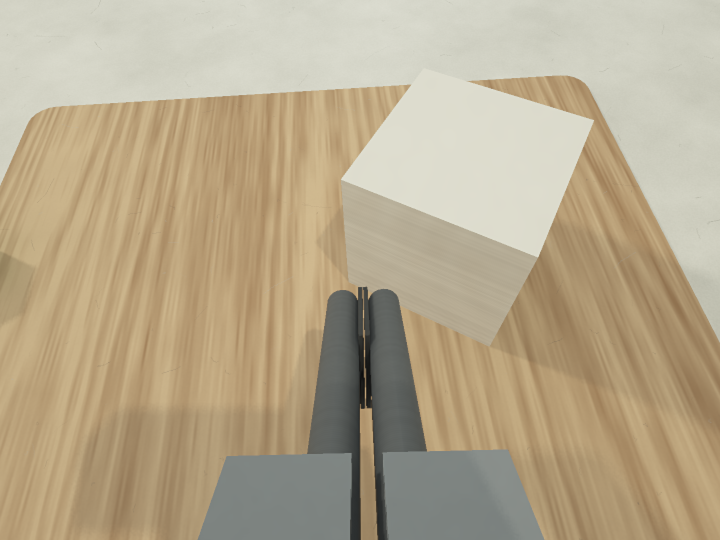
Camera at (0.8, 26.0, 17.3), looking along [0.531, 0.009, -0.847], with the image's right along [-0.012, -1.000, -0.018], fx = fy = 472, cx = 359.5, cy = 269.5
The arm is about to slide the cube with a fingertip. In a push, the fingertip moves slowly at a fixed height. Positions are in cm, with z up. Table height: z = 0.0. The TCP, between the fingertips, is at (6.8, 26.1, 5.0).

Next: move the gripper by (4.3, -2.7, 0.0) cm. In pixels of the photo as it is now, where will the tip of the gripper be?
(443, 202)

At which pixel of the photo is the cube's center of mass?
(457, 210)

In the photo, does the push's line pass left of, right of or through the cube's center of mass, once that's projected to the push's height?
Through it

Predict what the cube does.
It slides along with almost no turn.

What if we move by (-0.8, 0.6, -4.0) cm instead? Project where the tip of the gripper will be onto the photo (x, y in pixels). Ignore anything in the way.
(348, 390)
